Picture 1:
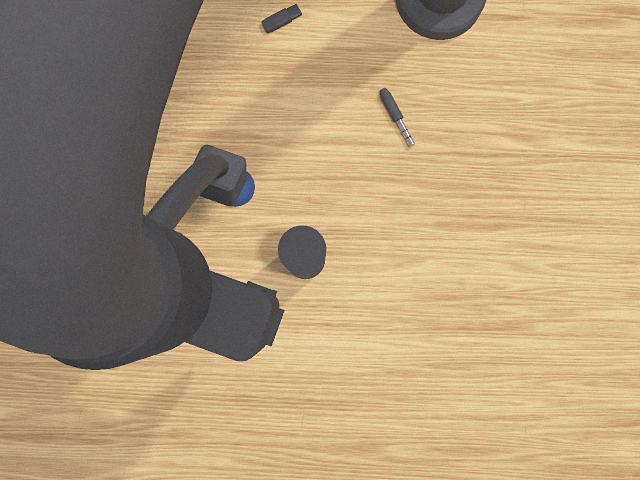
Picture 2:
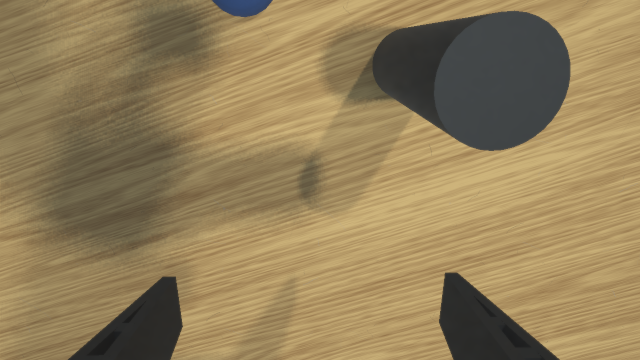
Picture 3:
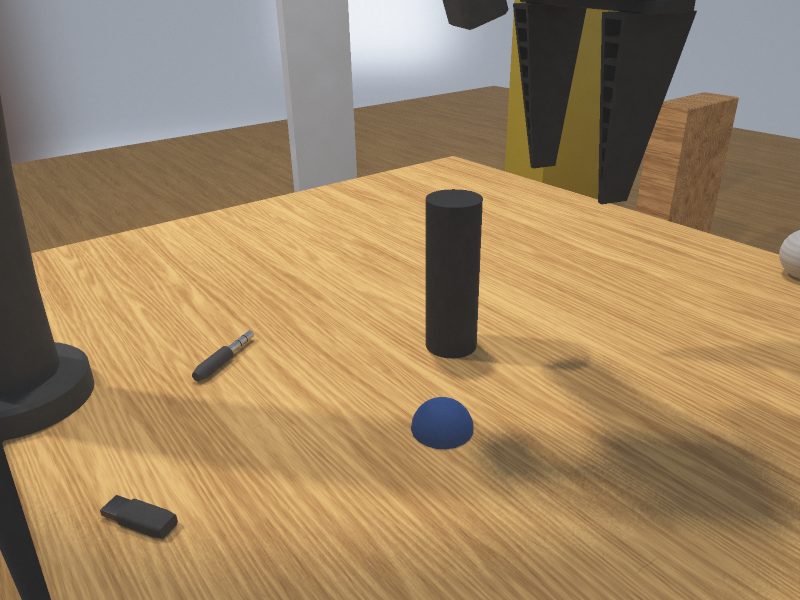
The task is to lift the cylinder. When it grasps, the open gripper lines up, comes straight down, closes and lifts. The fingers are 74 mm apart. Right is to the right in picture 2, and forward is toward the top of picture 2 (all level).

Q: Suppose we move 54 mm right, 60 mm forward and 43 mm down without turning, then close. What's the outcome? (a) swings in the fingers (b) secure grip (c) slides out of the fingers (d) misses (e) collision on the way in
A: b

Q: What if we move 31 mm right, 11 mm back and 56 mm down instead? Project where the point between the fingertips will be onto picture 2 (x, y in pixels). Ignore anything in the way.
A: (384, 239)

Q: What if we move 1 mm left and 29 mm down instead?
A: (307, 248)
